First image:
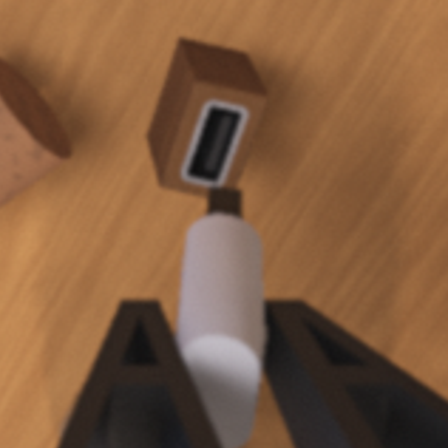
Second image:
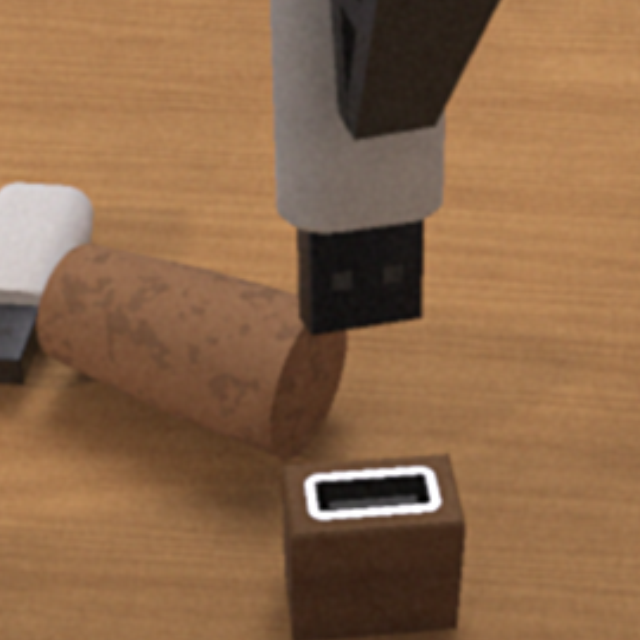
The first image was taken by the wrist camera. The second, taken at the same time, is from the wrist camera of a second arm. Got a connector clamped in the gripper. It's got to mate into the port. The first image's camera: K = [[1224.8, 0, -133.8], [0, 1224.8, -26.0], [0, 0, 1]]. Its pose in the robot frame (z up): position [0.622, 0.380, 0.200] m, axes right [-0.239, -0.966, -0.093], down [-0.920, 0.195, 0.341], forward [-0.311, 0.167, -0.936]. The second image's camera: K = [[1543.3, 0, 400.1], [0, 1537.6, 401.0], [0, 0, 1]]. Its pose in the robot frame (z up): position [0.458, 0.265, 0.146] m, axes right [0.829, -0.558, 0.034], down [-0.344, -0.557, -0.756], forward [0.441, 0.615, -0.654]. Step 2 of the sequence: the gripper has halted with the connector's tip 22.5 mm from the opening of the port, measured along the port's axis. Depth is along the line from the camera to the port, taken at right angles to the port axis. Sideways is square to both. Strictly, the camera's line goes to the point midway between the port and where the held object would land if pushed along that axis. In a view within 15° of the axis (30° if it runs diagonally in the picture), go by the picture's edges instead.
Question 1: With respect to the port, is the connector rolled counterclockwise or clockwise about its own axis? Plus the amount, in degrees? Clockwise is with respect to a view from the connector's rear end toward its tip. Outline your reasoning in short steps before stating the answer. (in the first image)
Across its tip, its midline runs from [204, 223] to [238, 228]
Matched to the port, that would run from [205, 220] to [238, 231]
So it's rolled about 12° counterclockwise
Final answer: Counterclockwise, 12°

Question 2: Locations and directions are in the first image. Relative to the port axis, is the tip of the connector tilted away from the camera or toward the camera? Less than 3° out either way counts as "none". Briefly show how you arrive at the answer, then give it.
Tip at [221, 226]
30 mm back along its center line: [218, 349]
If it were straight, that would be at [268, 365]
The difference has a component of 25.1 px toward the camera
At about 7.37 px/mm, that's 25.1 / 7.37 = 3.4 mm
Its rear end leans asin(3.4 / 30) = 7° that way, so its tip points away from the camera
Final answer: Away

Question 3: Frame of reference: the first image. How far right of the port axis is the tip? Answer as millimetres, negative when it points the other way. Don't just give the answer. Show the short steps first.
Tip at [221, 226], port at [213, 144]
Gap along the axis ≈ 22.5 mm
Pushed straight in, it lands at [195, 148]
Its miss has a component of 18.5 px left
Scale that way ≈ 6.64 px/mm
Offset = 18.5 / 6.64 = 2.8 mm
Final answer: -2.8

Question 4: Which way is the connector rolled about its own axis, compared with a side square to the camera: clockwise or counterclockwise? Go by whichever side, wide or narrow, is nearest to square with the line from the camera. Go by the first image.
Clockwise

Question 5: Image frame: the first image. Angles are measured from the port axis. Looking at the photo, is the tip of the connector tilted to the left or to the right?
To the right.

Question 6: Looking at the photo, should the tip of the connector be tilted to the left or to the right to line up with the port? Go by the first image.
To the left.
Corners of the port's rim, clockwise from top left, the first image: [210, 104], [243, 112], [217, 183], [185, 175]
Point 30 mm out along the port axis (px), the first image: [253, 252]
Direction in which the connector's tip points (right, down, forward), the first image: [0.28, -0.29, 0.92]
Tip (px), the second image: [360, 319]
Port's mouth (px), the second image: [372, 492]
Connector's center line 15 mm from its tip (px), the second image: [360, 181]
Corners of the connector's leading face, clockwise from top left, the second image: [297, 318], [408, 301], [423, 320], [310, 337]
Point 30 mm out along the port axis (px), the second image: [379, 272]
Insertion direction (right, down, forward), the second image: [-0.03, 0.76, 0.65]
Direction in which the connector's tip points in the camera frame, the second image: [-0.01, 0.87, 0.50]
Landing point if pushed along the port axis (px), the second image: [357, 478]

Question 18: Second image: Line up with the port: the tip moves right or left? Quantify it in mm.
Right, 1.7 mm
